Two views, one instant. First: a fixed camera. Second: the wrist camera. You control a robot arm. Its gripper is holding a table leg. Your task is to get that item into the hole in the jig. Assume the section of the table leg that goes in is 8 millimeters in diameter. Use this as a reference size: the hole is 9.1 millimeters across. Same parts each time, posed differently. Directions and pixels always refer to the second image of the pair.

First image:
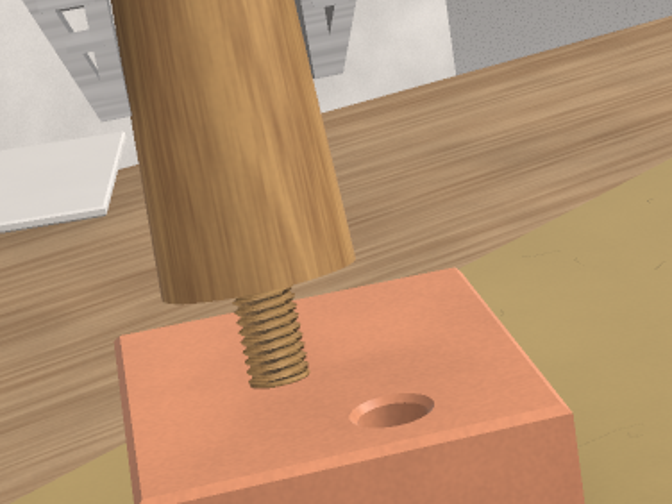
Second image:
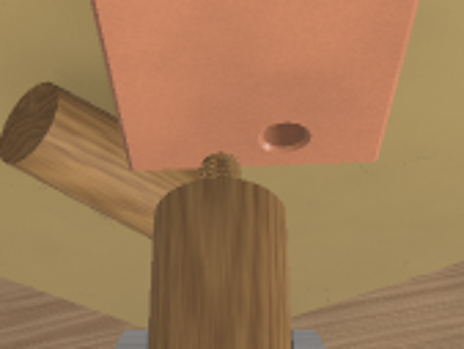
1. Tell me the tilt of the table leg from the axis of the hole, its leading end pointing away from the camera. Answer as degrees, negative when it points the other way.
9
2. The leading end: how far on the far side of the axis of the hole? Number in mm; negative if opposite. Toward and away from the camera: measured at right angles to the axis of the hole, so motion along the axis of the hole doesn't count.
-1.8
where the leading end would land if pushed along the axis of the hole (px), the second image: (220, 137)
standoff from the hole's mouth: 6.7 mm

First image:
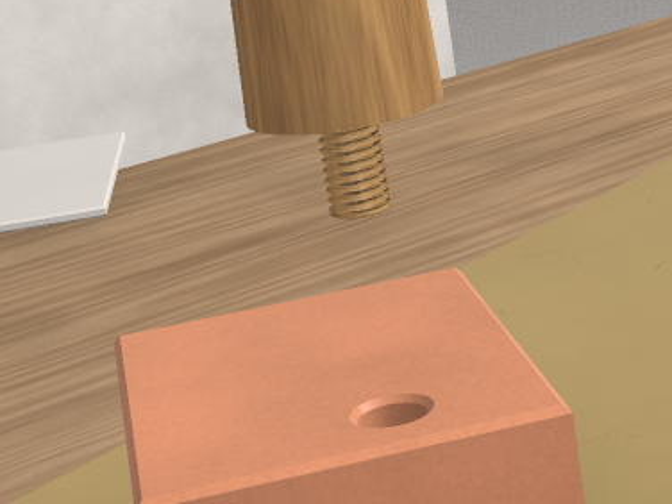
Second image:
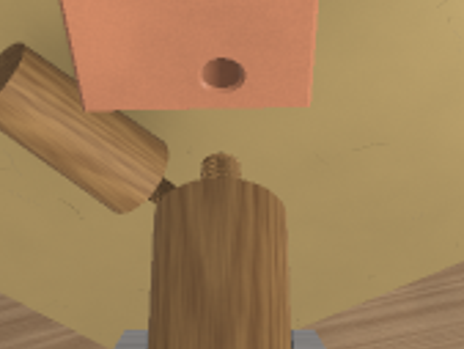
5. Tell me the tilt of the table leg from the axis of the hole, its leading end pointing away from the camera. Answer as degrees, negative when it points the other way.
0
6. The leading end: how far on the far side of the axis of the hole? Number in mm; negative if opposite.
-0.4
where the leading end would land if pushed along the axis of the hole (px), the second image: (221, 74)
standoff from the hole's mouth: 26.7 mm
